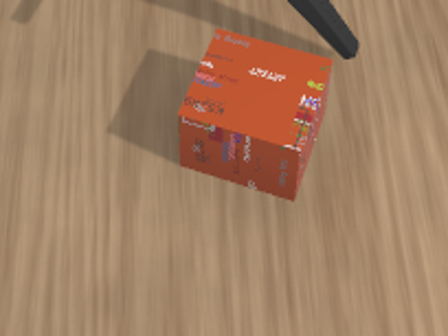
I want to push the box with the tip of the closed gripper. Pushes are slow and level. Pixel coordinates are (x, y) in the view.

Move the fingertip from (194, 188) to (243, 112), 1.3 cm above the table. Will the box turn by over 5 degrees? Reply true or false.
true

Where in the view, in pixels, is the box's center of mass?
(255, 113)

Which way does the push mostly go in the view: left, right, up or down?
up
